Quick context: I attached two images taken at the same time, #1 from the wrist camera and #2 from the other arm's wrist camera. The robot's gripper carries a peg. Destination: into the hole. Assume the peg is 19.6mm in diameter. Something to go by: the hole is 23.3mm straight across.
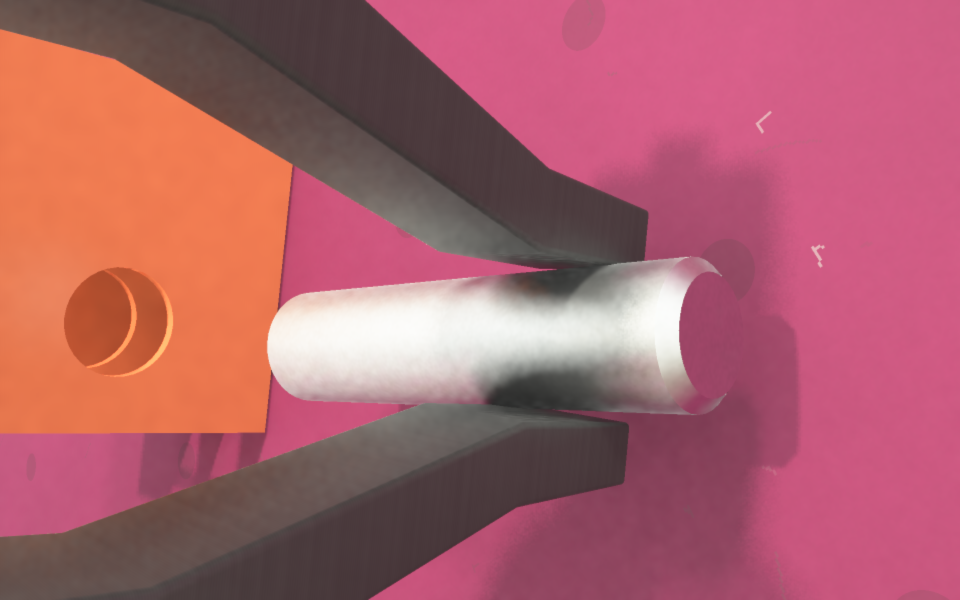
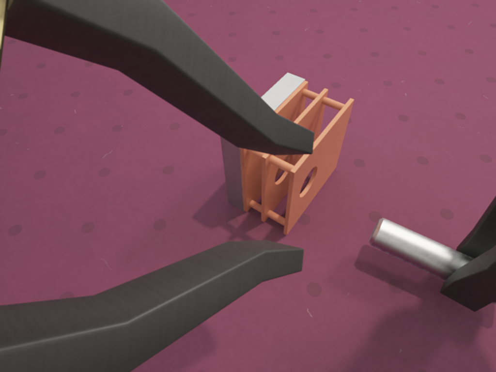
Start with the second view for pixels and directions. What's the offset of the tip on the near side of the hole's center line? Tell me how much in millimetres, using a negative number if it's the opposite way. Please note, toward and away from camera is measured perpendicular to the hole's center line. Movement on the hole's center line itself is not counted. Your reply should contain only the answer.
-11
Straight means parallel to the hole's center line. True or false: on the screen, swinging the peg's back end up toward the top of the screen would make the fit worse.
True
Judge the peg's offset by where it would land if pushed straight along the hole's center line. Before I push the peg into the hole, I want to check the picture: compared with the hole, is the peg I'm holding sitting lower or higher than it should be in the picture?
lower
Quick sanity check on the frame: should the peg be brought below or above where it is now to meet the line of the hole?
Above
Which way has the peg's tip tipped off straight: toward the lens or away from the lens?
Toward the lens, by 6°.
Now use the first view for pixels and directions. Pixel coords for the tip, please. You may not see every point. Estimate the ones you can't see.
[306, 346]
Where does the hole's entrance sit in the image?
[120, 322]
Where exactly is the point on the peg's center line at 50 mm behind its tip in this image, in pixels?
[510, 340]
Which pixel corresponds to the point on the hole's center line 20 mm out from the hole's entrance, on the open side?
[161, 327]
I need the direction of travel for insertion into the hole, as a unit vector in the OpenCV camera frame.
[-0.68, -0.04, 0.73]
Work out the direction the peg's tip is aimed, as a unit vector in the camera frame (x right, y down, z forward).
[-0.73, 0.05, 0.69]
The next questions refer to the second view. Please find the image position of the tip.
[374, 230]
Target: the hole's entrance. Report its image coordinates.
[308, 181]
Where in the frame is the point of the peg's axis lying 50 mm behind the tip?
[453, 266]
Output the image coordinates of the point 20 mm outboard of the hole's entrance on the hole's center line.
[335, 195]
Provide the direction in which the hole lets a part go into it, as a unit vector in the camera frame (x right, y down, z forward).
[-0.82, -0.45, 0.37]
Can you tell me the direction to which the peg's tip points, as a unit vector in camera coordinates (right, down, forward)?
[-0.87, -0.41, 0.27]
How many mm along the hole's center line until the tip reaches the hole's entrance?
50 mm
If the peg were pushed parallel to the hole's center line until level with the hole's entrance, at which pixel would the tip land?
[306, 194]
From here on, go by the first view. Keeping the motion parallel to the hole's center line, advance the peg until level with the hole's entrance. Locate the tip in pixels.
[182, 329]
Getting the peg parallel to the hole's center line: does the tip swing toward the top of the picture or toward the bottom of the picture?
up
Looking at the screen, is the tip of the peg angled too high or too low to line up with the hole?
Too low
